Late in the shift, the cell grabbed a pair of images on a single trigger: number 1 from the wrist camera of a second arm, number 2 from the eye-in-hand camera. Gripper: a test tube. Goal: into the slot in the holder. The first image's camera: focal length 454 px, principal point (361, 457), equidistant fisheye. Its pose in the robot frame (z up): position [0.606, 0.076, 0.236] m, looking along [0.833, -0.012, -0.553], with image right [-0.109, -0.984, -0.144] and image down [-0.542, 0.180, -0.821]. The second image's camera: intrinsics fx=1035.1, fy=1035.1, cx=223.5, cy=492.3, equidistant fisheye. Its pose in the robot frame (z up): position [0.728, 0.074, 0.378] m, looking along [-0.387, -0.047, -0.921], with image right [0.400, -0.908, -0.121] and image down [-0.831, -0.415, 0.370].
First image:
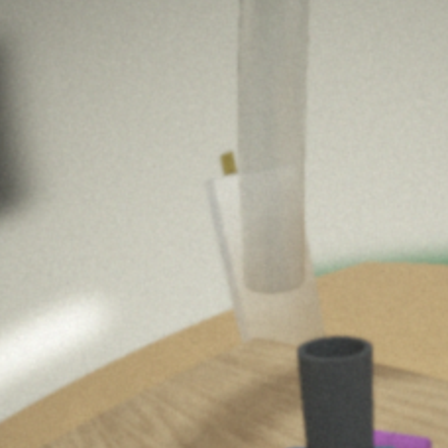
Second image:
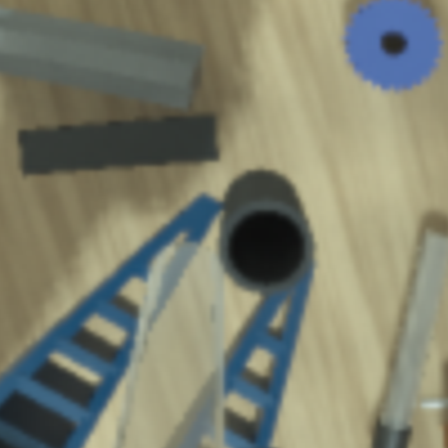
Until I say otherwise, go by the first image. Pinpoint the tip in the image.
(274, 285)
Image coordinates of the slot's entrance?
(334, 347)
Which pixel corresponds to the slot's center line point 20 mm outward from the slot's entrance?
(329, 255)
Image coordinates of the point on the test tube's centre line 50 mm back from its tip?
(273, 23)
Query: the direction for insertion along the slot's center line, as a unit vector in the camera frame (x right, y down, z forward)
[0.03, 0.83, 0.55]
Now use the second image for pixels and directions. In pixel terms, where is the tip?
(187, 275)
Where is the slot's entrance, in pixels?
(266, 248)
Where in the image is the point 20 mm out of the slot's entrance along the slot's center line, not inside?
(269, 273)
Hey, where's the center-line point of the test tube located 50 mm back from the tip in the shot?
(171, 424)
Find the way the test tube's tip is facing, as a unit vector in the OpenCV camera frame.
[0.00, -0.52, 0.85]
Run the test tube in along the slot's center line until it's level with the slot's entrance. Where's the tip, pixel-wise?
(191, 255)
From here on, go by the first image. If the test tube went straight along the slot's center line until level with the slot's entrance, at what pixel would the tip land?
(282, 361)
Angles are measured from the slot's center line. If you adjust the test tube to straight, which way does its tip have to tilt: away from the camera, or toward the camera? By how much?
Toward the camera, 5.7 degrees
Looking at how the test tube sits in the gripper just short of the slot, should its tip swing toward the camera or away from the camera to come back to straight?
Its tip should swing 5.7° toward the camera.
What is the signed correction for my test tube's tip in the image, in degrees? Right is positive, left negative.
3.1°
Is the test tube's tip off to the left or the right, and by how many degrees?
The left, 3.1°
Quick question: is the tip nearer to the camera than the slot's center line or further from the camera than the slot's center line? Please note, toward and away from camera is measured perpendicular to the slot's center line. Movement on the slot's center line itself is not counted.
nearer
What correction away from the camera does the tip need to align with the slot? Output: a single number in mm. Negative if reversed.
+6.0
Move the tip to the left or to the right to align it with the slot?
right
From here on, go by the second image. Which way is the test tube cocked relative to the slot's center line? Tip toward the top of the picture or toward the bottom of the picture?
up
